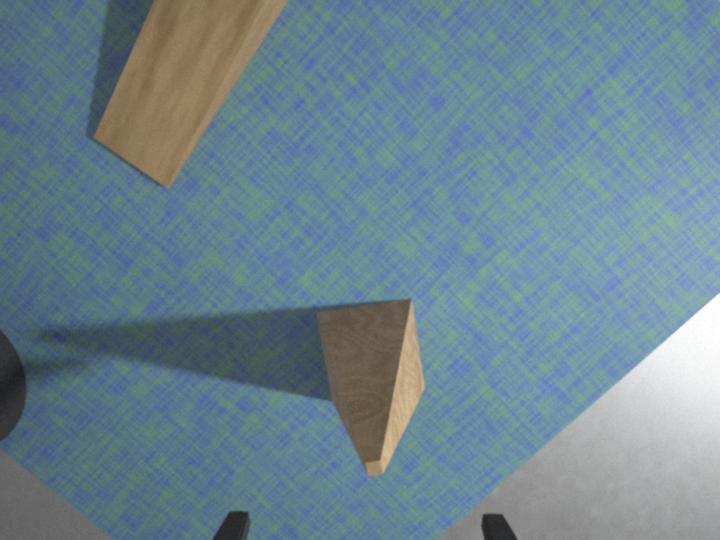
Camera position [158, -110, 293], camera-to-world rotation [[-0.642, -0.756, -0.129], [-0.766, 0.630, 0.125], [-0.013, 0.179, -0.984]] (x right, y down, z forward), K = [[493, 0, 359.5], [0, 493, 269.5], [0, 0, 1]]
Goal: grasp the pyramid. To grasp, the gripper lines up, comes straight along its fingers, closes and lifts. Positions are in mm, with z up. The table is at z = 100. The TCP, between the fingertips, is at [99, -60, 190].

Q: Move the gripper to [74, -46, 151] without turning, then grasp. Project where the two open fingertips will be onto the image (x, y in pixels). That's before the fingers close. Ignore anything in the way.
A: [297, 512] and [465, 513]

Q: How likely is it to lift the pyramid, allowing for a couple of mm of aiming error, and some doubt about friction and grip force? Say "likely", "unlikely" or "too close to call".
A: unlikely

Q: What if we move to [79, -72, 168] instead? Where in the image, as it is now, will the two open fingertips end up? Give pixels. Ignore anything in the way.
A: [348, 488] and [542, 489]
